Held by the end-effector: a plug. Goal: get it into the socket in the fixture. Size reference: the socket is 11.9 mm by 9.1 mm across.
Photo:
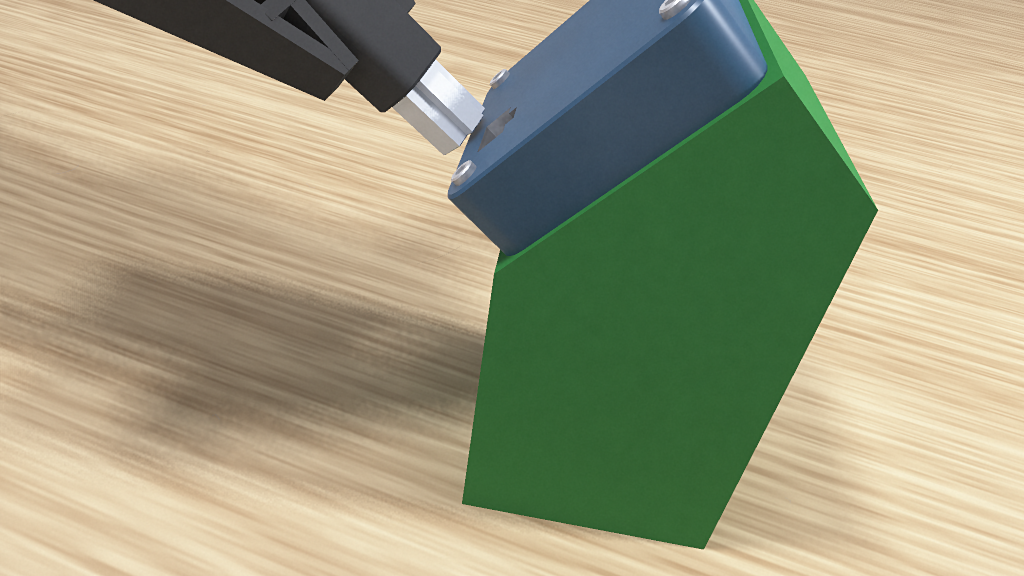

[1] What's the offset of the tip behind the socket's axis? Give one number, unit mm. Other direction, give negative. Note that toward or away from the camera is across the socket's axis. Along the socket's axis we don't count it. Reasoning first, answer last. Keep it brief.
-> Tip at x=465, y=132, socket at x=494, y=129
Gap along the axis ≈ 1.3 mm
Pushed straight in, it lands at x=469, y=137
Its miss has a component of 12.0 px away from the viewer
Scale that way ≈ 1.01 px/mm
Offset = 12.0 / 1.01 = 11.9 mm
Answer: 11.9

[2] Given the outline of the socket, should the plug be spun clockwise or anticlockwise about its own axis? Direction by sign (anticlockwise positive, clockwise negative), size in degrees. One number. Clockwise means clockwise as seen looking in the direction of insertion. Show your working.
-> Across its tip, its midline runs from x=452, y=151 to x=477, y=114
Matched to the socket, that would run from x=460, y=145 to x=469, y=121
So it's rolled about 29° clockwise
Answer: 29

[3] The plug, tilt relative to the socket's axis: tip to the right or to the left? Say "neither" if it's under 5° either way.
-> neither

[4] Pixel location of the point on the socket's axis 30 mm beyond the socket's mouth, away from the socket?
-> x=383, y=10

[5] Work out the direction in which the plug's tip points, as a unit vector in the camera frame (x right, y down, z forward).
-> [0.70, 0.61, 0.38]

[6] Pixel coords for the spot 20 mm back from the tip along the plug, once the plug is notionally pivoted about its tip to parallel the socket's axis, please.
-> x=396, y=61

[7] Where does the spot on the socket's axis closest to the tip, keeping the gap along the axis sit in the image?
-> x=489, y=124
